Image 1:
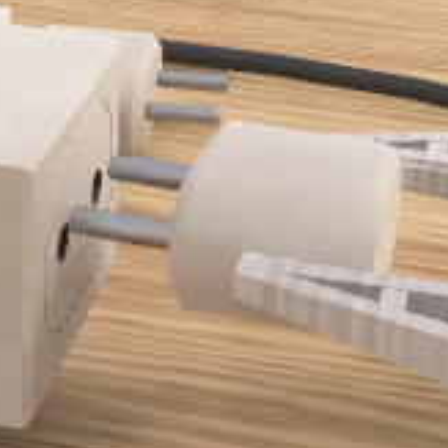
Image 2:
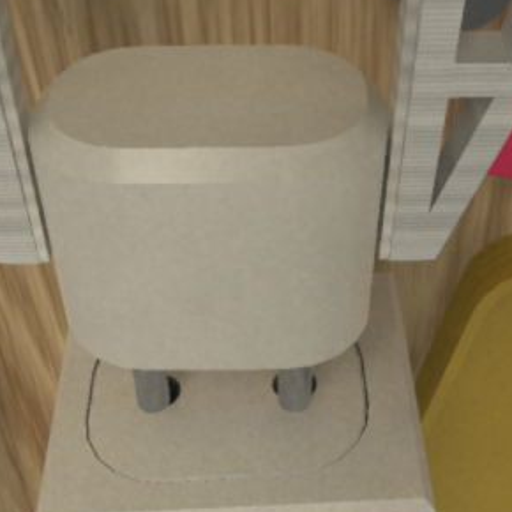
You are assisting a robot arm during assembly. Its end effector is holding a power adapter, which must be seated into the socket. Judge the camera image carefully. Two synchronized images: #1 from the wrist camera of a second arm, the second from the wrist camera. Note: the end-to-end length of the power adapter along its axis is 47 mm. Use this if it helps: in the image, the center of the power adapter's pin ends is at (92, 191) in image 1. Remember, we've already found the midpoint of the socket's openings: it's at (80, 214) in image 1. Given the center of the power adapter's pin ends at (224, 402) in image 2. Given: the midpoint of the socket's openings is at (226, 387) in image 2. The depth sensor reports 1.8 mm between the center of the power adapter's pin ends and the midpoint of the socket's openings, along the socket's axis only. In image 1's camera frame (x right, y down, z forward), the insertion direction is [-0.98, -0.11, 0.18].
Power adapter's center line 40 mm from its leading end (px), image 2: (211, 154)
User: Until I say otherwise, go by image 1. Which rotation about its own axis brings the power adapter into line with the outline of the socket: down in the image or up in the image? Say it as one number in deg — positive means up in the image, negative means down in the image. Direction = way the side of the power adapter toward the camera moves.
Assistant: -1
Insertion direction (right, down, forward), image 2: [0.07, 0.69, 0.72]
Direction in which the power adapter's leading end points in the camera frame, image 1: [-0.96, -0.13, 0.23]
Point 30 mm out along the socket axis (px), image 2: (203, 219)
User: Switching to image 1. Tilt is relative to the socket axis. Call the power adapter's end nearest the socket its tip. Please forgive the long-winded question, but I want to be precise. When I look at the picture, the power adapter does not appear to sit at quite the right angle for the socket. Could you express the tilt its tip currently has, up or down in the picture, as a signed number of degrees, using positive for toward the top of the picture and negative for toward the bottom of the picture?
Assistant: +2°
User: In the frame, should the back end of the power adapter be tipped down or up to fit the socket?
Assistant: up
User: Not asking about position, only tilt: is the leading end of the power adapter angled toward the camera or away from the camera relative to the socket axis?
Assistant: Away
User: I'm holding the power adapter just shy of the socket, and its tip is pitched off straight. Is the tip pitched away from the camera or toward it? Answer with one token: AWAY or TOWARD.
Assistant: AWAY
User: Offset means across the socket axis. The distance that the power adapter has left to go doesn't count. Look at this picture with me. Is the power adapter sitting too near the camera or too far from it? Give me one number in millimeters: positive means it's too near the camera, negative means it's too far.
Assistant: +2.0 mm
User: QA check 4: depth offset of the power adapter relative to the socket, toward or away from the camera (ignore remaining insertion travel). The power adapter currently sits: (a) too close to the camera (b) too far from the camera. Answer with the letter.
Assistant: a
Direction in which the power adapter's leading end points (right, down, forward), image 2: [0.01, 0.70, 0.72]
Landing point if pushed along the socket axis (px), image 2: (225, 411)
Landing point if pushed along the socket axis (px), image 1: (81, 190)
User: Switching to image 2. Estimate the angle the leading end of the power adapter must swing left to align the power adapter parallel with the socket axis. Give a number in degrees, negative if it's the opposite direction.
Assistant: -3
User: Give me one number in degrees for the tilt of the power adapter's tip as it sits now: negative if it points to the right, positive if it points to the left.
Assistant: +3°
